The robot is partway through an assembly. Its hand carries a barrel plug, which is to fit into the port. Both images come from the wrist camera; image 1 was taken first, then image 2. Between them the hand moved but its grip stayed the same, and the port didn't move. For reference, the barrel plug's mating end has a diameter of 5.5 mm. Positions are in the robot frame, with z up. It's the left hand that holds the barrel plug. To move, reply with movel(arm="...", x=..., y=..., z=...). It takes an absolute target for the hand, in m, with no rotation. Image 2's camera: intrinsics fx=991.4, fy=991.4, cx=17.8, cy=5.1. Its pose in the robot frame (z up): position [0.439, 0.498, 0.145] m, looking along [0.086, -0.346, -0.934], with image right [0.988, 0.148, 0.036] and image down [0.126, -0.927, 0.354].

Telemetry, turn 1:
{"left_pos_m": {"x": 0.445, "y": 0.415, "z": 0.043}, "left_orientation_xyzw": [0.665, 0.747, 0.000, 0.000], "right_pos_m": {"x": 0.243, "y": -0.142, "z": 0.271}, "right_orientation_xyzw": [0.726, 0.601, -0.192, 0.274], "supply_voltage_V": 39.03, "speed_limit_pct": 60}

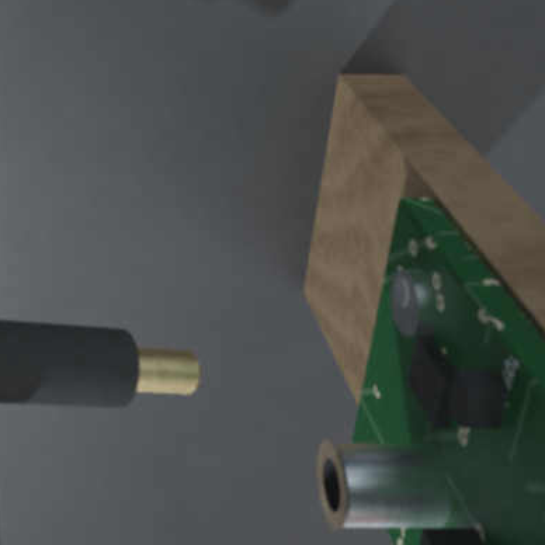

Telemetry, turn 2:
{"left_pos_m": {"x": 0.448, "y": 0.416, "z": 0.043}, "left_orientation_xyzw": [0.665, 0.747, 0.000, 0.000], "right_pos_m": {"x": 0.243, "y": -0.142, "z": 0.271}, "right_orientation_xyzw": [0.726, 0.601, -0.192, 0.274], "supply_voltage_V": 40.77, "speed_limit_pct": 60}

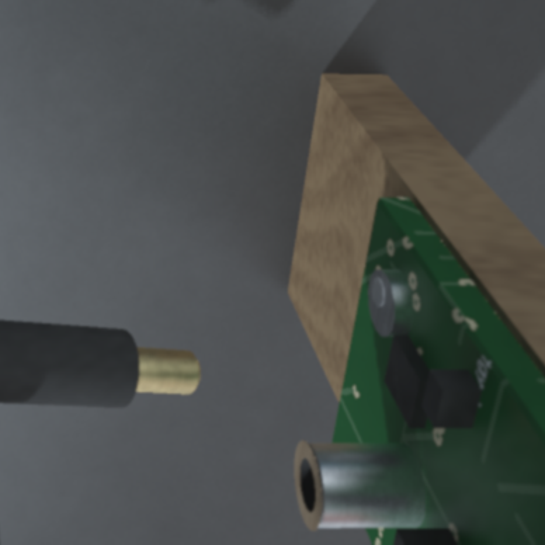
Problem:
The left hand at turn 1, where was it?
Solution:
{"x": 0.445, "y": 0.415, "z": 0.043}
